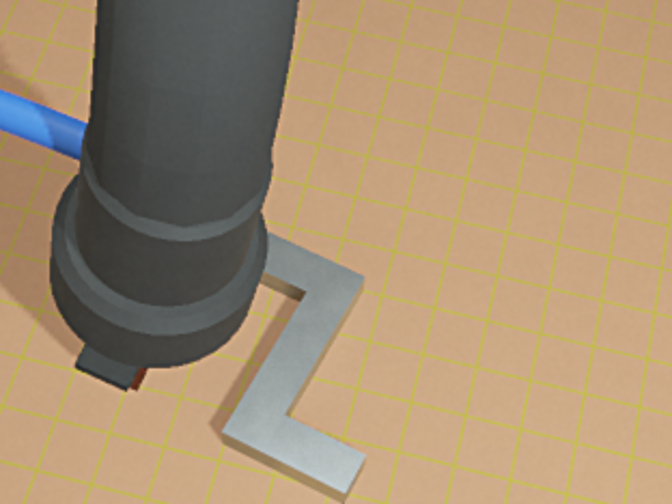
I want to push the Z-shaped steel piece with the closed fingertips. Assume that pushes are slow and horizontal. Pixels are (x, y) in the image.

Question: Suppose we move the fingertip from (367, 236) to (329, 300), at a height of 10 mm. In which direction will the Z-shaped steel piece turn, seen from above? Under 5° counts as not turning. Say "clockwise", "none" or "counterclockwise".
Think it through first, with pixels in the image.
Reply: In the image, it goes mostly down.
The center of mass is at (295, 358).
The push's line passes through the center of mass.
Pushing down, through the center of mass, slides it with almost no turn.
Answer: none
